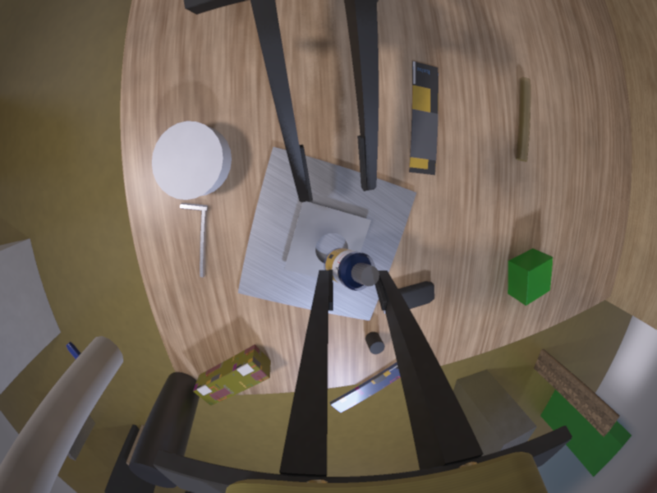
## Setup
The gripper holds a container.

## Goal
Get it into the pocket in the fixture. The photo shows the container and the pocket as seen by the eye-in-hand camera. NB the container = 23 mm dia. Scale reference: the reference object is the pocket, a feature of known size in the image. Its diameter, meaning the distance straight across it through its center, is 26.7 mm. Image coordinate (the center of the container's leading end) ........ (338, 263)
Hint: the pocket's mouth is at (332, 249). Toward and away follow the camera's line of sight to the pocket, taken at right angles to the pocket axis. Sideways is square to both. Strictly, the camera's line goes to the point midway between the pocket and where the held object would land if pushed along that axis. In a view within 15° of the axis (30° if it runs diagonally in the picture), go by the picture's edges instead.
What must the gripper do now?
Tilt the container's rear end 16° left and 4° to the far side, pivoting on its leading end. Then push it straight in.
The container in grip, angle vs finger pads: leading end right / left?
left
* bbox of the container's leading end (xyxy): [325, 250, 350, 277]
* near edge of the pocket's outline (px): (324, 235)
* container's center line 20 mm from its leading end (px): (350, 268)
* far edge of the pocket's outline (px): (339, 263)
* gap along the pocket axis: 30.2 mm
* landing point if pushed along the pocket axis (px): (331, 251)
